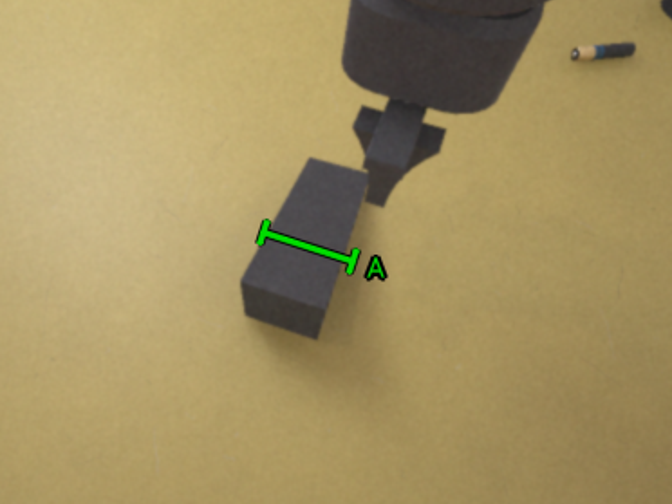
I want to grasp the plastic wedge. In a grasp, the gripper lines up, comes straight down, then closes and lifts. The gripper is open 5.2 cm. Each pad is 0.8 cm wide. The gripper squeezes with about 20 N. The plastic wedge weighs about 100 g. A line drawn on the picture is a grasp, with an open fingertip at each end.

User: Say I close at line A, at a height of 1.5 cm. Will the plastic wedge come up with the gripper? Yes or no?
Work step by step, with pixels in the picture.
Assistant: Open fingertips: [263, 232] and [352, 261]
Way in: clear.
The fingers overlap it by 1.5 cm from their tips.
Width at the pads: 4.1 cm
Once gripped, the pads press on it head-on.
Weight: about 100 g
Center of mass: [305, 251], 0.3 cm horizontally from the middle of where it's gripped
The pads can hold that.
Answer: Yes
